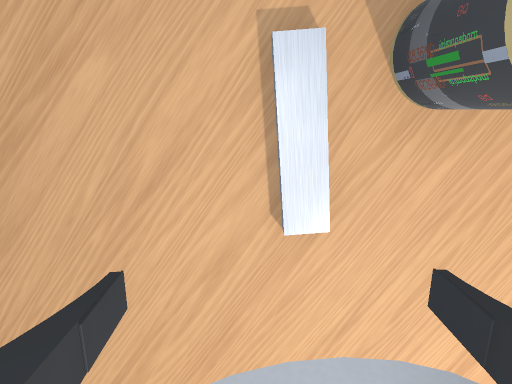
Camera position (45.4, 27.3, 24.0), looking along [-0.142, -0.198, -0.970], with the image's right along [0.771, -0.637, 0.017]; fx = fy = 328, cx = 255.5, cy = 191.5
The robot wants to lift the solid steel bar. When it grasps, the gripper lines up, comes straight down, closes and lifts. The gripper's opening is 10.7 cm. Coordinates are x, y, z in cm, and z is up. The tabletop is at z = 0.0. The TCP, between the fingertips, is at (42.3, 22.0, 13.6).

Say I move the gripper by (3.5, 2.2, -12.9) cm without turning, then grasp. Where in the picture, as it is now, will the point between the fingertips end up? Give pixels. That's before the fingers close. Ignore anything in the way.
(282, 142)

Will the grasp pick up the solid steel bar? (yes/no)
yes

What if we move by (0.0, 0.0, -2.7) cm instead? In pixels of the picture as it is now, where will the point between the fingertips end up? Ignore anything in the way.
(273, 256)

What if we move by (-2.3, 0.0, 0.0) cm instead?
(230, 324)
